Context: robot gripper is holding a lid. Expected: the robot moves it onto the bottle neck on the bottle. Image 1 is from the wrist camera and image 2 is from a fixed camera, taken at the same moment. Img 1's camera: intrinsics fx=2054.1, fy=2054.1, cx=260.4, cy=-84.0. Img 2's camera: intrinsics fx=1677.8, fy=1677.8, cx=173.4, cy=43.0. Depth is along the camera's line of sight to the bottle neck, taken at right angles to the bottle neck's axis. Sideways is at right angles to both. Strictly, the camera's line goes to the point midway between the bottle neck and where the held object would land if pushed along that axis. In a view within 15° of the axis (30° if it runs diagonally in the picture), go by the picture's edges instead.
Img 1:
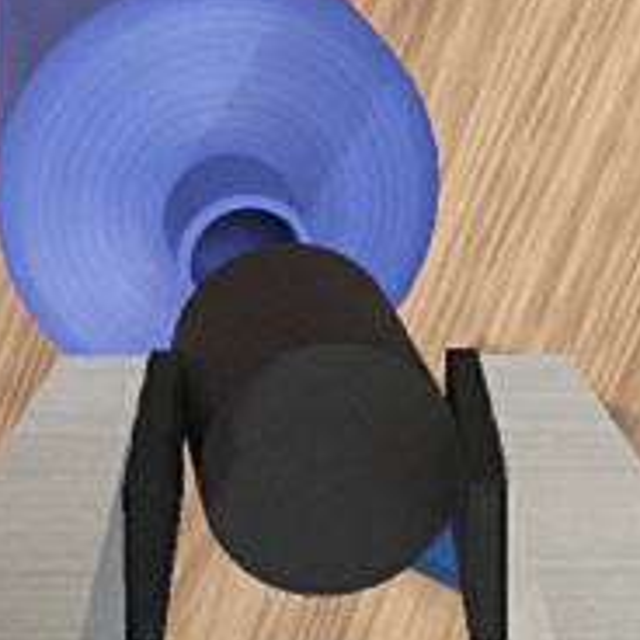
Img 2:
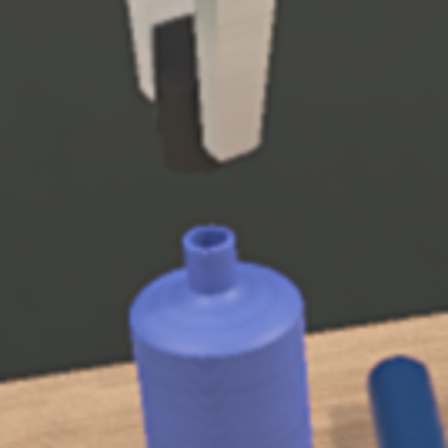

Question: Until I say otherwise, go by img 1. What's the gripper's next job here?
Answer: It's lined up and straight, so guide it straight on.
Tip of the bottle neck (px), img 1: [247, 263]
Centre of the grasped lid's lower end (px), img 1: [285, 353]
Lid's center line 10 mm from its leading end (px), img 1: [308, 410]
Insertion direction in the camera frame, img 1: [-0.14, -0.17, 0.98]
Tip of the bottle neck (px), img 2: [208, 238]
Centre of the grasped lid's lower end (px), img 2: [198, 157]
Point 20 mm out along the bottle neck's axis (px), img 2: [200, 158]
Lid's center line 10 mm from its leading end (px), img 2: [193, 116]
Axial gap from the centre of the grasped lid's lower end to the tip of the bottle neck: 20 mm
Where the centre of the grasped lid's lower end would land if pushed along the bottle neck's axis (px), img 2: [206, 239]
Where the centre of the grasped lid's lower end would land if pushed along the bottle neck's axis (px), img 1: [247, 256]
